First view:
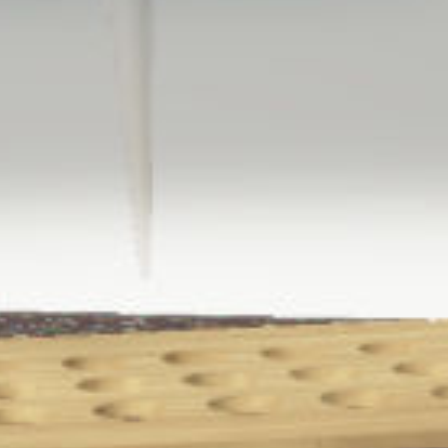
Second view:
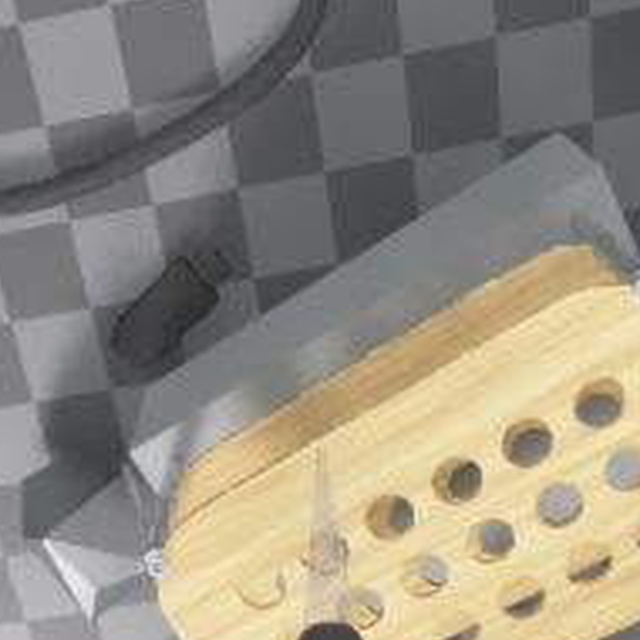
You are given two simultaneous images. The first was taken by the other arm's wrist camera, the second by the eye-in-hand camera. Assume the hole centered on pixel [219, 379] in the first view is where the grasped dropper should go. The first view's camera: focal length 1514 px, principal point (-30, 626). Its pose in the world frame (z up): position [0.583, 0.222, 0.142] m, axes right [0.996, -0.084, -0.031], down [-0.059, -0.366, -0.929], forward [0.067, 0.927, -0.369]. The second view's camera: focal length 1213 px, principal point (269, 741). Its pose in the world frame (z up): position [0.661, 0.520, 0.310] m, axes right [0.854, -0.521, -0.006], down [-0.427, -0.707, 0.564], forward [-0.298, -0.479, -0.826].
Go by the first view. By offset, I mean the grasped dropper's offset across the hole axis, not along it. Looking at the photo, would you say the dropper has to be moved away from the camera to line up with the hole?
No
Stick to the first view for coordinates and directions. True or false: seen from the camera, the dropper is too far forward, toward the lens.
False
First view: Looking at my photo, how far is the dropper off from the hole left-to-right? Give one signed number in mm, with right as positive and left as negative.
-10.5 mm
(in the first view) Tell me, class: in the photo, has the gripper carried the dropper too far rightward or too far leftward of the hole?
It has carried it too far leftward.
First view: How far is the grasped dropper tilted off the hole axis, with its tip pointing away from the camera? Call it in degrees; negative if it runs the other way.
10
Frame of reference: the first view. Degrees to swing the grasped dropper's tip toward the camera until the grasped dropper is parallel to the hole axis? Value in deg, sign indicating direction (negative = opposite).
10
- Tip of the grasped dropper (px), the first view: (145, 278)
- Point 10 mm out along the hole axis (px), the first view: (221, 302)
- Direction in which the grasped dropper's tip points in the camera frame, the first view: [0.11, 0.85, 0.51]
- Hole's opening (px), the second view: (424, 575)
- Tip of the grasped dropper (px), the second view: (321, 451)
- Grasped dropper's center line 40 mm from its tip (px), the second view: (327, 593)
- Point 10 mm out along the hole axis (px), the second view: (429, 600)
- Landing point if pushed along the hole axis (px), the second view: (320, 435)
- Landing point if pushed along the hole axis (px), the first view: (144, 331)
